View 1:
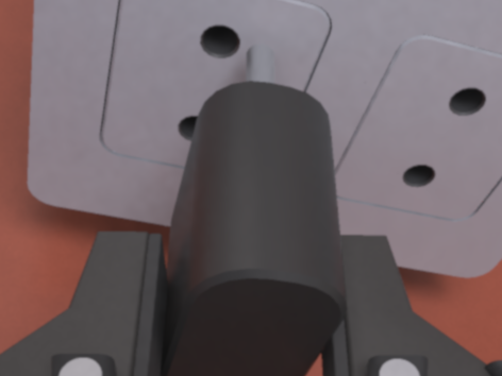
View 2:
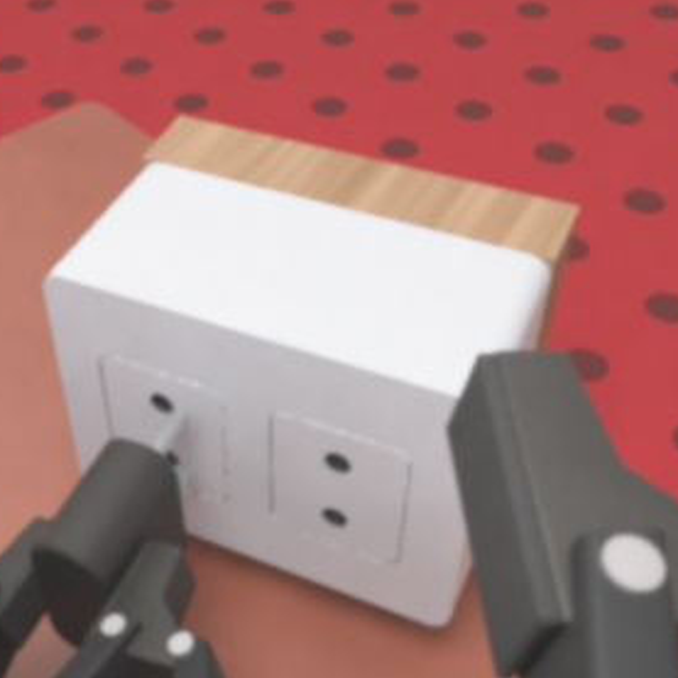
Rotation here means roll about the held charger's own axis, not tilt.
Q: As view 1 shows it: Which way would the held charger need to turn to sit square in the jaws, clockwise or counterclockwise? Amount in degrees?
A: Counterclockwise, 13°
